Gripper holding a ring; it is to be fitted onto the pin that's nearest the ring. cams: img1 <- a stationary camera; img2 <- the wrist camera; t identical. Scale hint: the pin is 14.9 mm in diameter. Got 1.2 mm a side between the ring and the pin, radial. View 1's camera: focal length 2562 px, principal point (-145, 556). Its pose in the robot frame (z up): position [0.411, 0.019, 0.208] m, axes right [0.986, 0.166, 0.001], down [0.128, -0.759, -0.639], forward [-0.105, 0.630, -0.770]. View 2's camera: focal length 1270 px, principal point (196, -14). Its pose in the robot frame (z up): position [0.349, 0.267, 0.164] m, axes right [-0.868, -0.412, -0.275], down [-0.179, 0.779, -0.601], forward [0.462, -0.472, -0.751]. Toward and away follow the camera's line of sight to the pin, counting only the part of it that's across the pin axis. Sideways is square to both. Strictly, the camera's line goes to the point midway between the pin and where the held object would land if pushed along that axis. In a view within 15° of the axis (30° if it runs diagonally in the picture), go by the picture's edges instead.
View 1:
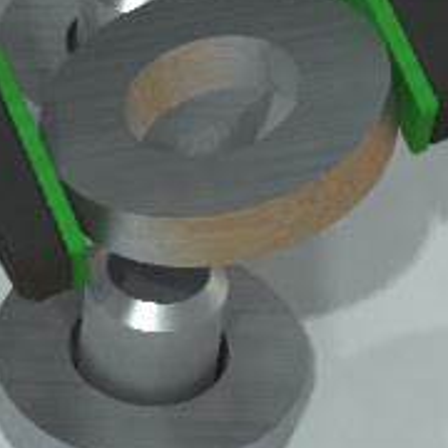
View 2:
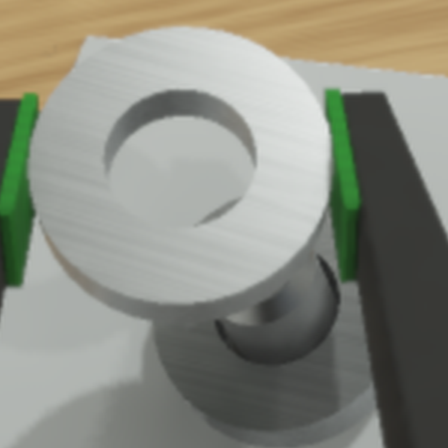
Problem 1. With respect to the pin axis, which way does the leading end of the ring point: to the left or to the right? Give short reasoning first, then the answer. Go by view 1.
Leading end at (222, 146)
10 mm back along its center line: (206, 69)
If it were straight, that would be at (234, 67)
The difference has a component of 27.8 px to the left
At about 10.51 px/mm, that's 27.8 / 10.51 = 2.6 mm
Its rear end leans asin(2.6 / 10) = 15° that way, so its leading end points to the right
So: right

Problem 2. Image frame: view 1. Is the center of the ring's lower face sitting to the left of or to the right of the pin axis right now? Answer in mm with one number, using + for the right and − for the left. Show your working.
Leading end at (222, 146), pin at (158, 267)
Gap along the axis ≈ 17.7 mm
Pushed straight on, it lands at (203, 275)
Its miss has a component of 45.9 px to the right
Scale that way ≈ 9.65 px/mm
Offset = 45.9 / 9.65 = 4.8 mm
So: 4.8
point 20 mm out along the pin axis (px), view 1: (177, 120)
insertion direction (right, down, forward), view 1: [0.00, 0.64, 0.77]
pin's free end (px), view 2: (253, 262)
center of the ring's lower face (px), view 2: (182, 181)
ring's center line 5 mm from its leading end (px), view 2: (180, 163)
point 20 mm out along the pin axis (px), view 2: (211, 185)
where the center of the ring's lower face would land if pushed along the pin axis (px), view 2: (221, 249)

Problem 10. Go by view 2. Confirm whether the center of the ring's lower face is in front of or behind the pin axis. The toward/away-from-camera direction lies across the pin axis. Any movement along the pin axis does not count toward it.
behind

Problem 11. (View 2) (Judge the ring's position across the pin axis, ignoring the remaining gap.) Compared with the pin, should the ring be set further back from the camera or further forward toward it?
Further forward
